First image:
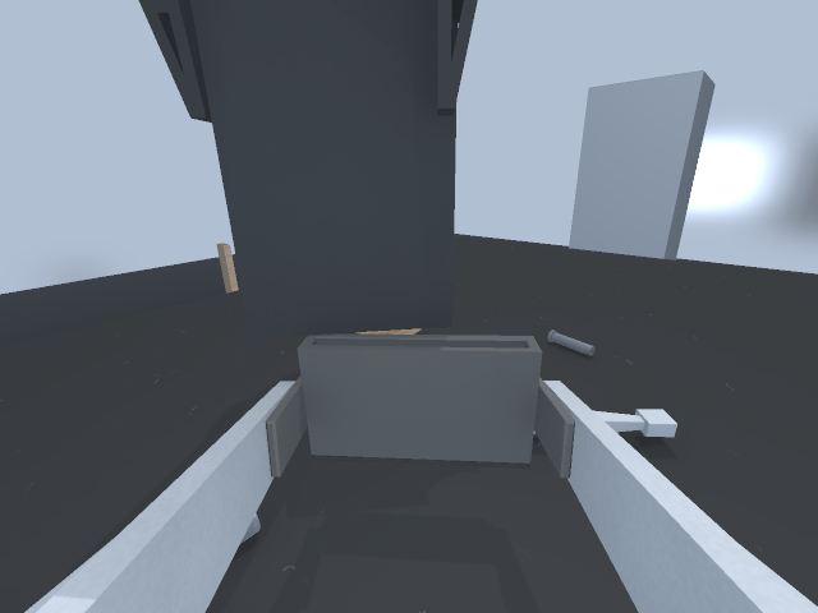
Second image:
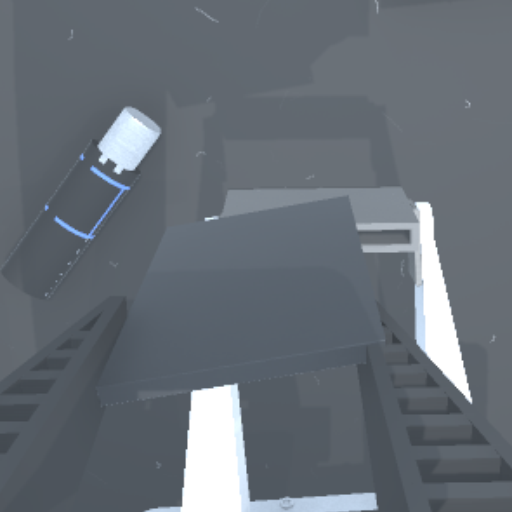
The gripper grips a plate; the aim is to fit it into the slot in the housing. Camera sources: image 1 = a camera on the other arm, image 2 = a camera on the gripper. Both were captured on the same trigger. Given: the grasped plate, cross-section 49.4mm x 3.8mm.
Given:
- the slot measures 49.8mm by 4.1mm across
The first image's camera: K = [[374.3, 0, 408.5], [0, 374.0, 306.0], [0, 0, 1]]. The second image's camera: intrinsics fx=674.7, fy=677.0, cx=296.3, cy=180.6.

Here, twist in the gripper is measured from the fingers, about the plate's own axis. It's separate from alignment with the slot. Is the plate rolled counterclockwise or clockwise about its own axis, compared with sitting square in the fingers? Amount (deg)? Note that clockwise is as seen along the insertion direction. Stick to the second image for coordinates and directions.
Counterclockwise, 10 degrees
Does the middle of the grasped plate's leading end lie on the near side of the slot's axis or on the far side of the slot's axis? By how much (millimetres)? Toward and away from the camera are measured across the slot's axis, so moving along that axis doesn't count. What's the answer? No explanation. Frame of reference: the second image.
Near side, 6.4 mm
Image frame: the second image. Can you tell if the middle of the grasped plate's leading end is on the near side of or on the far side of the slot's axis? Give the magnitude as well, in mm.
Near side, 6.4 mm
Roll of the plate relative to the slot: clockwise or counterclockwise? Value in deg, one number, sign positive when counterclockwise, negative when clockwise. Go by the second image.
10
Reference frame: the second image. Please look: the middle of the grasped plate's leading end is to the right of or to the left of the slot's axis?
Left
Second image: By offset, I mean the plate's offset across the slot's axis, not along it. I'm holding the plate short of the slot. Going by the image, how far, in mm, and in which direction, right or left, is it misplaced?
16.4 mm, left
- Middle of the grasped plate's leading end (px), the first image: (354, 329)
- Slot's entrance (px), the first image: (417, 342)
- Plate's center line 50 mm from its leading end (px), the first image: (336, 106)
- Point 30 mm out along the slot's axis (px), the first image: (415, 208)
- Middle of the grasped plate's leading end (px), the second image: (258, 217)
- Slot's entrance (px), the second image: (319, 238)
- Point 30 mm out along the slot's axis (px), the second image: (325, 290)
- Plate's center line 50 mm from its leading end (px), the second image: (248, 309)
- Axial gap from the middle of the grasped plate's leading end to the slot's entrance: 0.1 mm
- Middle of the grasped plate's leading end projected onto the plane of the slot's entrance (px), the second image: (258, 217)
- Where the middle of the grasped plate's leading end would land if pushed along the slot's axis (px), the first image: (354, 330)
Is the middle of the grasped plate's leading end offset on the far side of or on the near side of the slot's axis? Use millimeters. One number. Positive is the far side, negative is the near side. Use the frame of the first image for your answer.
9.0
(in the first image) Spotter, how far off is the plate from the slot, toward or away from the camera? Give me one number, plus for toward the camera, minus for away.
-9.0 mm
